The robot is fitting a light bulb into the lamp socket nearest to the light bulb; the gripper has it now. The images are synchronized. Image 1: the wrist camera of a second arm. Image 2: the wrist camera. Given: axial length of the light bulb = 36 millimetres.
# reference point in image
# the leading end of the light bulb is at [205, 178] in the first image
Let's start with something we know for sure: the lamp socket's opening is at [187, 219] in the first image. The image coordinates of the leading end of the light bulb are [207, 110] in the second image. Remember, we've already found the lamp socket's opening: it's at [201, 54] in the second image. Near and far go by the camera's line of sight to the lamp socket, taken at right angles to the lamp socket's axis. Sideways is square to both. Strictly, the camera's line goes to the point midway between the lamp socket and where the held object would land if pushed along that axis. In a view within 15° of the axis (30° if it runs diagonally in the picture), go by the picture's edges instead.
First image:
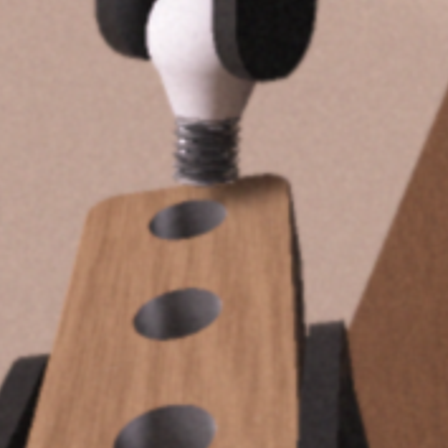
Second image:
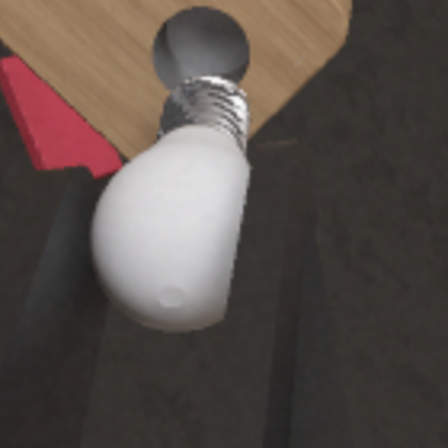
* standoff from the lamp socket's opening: 4.3 mm
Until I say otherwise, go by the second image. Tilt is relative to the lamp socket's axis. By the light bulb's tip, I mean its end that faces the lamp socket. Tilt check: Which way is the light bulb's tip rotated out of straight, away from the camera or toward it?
The tip is rotated 14.6° toward the camera.
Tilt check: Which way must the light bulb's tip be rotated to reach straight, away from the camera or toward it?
The tip must be rotated 14.6° away from the camera.
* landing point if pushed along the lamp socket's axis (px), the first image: [209, 200]
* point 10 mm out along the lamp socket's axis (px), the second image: [190, 76]
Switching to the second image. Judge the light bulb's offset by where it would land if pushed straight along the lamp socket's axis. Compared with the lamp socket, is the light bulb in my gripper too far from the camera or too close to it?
It's too far from the camera.
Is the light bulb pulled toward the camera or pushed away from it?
pushed
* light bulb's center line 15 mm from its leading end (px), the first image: [209, 94]
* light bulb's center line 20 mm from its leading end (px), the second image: [189, 204]
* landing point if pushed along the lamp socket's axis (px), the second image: [212, 100]
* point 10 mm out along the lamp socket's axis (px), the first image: [177, 168]
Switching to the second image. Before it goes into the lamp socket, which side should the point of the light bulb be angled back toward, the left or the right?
It should be angled back toward the right.
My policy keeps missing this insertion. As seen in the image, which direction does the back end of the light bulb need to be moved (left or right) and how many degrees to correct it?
Left, 7.5 degrees
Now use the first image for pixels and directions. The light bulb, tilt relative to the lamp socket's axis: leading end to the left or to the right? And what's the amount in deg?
12.3° left
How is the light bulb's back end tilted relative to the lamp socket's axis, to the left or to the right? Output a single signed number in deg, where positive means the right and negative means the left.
12.3
